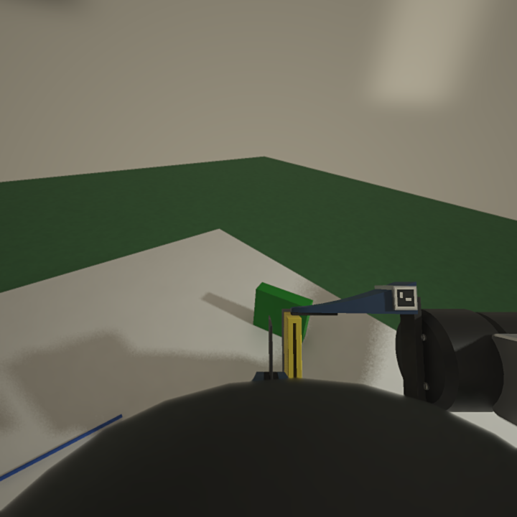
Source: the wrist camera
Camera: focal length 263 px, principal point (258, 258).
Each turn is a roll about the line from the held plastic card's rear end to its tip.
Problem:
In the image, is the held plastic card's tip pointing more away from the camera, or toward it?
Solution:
away
